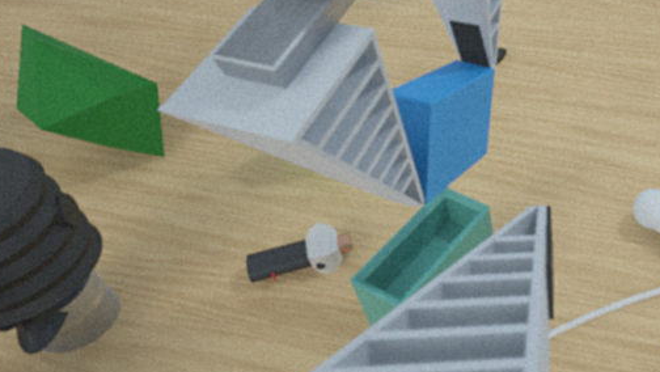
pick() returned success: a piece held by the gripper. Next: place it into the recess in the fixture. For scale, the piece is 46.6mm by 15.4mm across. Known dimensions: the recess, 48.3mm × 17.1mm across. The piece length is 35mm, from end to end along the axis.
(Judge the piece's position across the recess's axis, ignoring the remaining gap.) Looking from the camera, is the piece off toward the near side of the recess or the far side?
Far side

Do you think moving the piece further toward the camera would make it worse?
No

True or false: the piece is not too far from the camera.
False

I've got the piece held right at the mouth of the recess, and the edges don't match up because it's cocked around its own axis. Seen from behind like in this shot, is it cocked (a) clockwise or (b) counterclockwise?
b

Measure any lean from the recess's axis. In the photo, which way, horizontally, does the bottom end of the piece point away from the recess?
Left

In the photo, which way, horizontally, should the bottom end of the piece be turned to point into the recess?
Right

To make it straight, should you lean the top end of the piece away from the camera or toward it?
toward

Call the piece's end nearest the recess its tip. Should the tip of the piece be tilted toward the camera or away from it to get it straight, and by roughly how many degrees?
Away from the camera, 15.4°

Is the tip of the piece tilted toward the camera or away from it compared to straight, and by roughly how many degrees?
Toward the camera, 15.4°

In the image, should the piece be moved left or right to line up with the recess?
Left

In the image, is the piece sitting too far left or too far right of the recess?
Right

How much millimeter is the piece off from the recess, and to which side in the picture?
11.5 mm to the right
